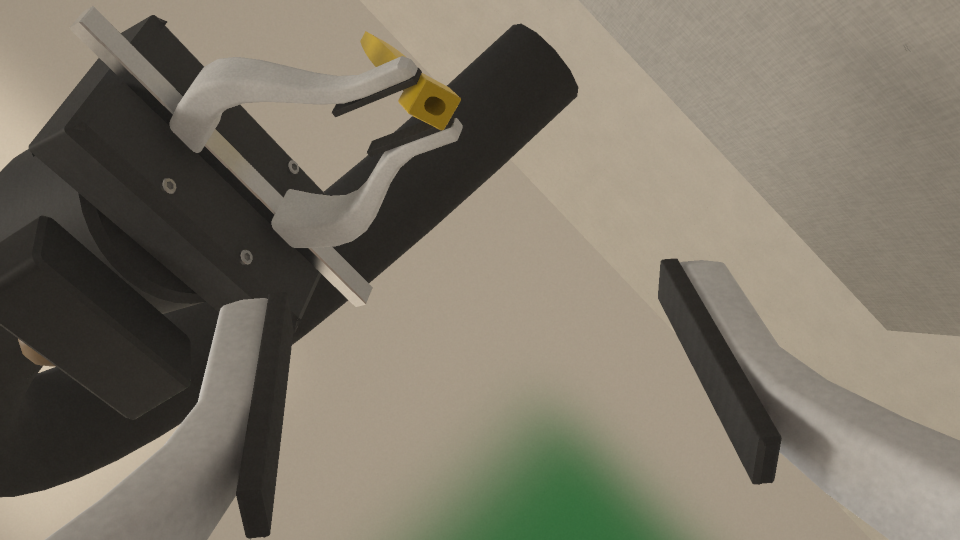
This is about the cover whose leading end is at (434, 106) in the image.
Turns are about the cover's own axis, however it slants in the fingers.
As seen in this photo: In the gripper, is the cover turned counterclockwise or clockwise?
Counterclockwise

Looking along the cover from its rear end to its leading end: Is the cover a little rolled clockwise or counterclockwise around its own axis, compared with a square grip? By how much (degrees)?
22.0° clockwise

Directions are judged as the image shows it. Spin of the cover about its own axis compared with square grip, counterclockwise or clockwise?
Counterclockwise

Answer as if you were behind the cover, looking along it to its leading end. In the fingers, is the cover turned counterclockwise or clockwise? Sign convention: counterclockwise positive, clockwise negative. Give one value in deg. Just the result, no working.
-22.0
